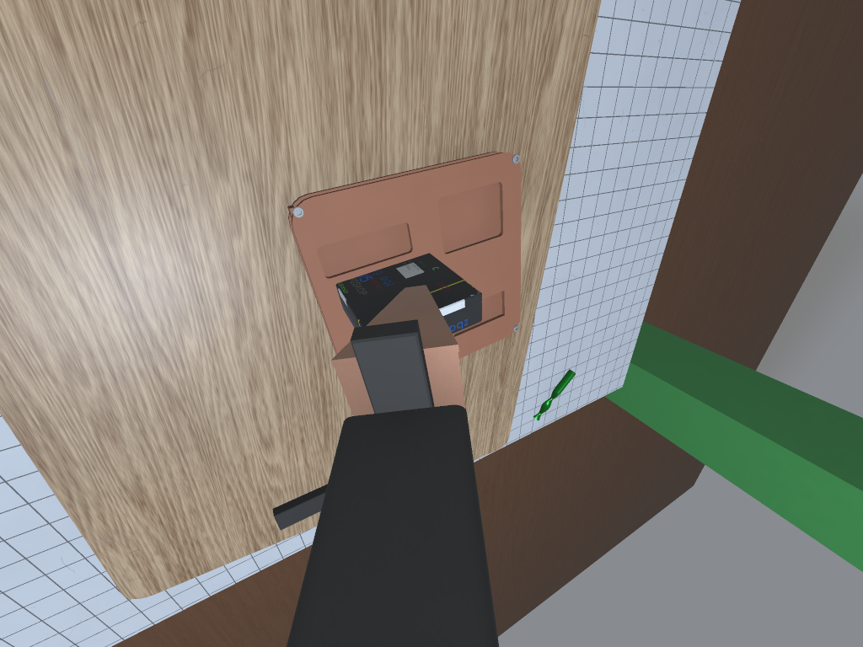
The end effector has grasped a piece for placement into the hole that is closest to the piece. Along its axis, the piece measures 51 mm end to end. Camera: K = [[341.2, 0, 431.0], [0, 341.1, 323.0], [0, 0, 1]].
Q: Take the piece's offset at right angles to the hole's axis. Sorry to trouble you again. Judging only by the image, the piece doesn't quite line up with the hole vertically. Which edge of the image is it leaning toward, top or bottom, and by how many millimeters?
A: Bottom, 9.4 mm
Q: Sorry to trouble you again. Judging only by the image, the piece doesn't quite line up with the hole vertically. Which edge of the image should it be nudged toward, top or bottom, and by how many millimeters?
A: Top, 9.4 mm
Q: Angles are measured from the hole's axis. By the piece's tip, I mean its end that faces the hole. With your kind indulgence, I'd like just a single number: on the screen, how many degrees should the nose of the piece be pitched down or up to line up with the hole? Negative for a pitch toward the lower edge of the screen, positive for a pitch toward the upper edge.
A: -6°
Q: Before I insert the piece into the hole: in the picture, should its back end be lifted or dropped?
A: Lifted
